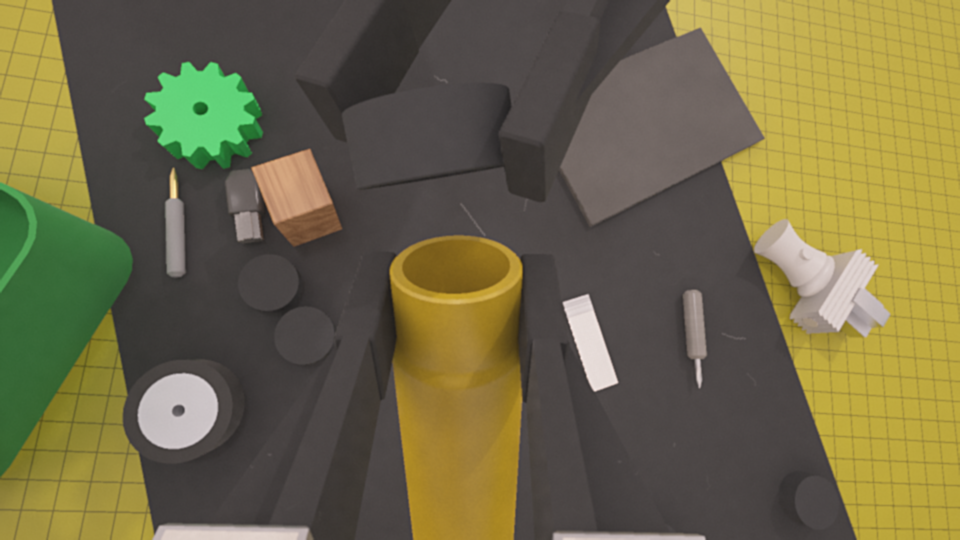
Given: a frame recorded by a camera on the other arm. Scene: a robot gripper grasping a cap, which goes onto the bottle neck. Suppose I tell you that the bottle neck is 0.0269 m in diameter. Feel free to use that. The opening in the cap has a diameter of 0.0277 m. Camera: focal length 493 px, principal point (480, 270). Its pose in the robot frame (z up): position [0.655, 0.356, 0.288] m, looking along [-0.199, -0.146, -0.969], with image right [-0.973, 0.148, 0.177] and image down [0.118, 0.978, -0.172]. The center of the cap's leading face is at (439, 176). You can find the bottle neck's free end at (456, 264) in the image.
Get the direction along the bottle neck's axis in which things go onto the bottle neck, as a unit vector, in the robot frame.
[0.00, 0.76, -0.64]
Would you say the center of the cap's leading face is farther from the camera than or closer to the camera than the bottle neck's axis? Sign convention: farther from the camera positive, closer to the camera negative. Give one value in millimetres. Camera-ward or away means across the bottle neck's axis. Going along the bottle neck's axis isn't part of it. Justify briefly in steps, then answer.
Leading end at (439, 176), bottle neck at (456, 264)
Gap along the axis ≈ 18.5 mm
Pushed straight on, it lands at (443, 262)
Its miss has a component of 1.8 px farther from the camera
Scale that way ≈ 2.44 px/mm
Offset = 1.8 / 2.44 = 0.7 mm
Answer: 0.7
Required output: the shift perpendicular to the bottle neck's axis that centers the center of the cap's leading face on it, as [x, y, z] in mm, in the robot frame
[-2.5, 0.7, 0.9]
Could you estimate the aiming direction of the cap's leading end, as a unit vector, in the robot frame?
[-0.08, 0.95, -0.31]
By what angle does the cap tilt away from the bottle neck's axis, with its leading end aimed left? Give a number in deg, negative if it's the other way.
-8
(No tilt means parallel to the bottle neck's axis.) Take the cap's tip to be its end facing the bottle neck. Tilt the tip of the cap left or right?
Left
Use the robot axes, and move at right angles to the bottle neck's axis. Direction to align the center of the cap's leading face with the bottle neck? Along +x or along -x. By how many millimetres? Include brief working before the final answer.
Move right ≈ 2.7 mm, along [-0.99, 0.10, 0.12]
Move farther from the camera ≈ -0.7 mm, along [-0.16, -0.64, -0.75]
x: 2.7 × -0.99 + -0.7 × -0.16 = -2.6 mm
Answer: -x, 2.6 mm
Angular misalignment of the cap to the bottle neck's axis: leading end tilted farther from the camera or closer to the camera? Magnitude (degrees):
Closer, 21°
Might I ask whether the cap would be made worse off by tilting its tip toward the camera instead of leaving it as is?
Yes
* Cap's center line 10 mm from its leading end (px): (429, 121)
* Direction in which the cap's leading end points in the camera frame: [0.16, 0.97, 0.18]
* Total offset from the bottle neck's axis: 2.8 mm
